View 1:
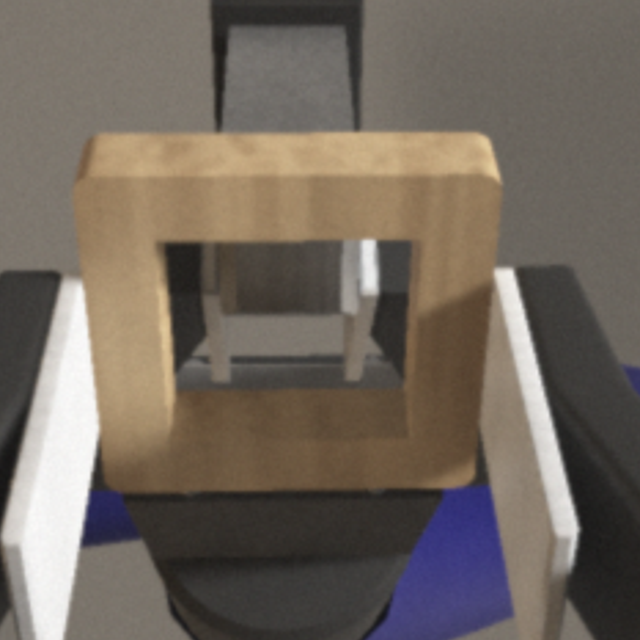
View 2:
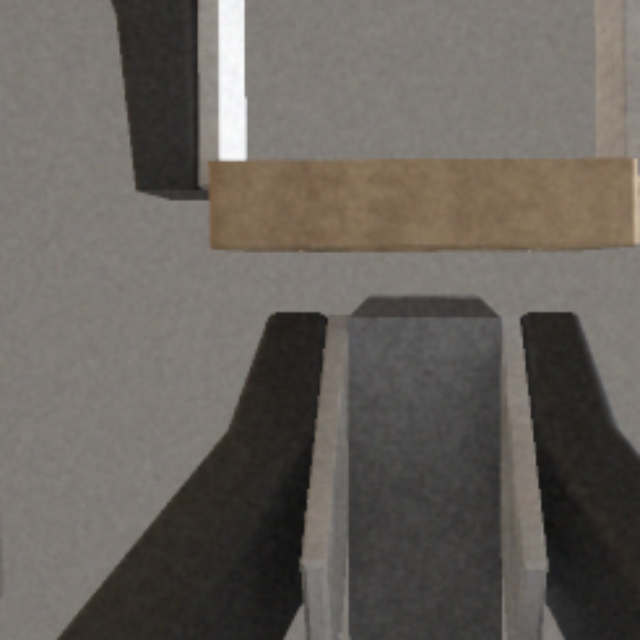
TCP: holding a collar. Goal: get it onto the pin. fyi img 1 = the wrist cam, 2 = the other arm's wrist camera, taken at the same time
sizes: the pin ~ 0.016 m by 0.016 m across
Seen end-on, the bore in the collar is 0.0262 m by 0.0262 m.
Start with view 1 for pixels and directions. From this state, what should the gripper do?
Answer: It's lined up and straight, so guide it straight on.
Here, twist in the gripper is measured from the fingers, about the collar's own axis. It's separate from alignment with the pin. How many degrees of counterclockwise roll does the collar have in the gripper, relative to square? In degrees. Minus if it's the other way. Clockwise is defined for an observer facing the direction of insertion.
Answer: 0
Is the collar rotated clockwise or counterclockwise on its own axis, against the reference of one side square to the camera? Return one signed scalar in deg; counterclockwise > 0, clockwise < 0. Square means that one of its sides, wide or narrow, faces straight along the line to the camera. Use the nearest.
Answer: 0
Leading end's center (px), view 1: (289, 297)
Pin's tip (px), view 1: (289, 269)
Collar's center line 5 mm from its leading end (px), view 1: (289, 325)
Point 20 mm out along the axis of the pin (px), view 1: (289, 387)
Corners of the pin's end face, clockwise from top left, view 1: (234, 225), (343, 224), (341, 311), (237, 312)
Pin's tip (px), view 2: (422, 296)
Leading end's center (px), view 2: (422, 250)
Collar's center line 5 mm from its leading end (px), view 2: (422, 205)
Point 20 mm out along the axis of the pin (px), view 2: (421, 115)
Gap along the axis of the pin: 5.1 mm
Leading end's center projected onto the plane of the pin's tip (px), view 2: (422, 296)
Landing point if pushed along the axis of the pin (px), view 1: (289, 269)
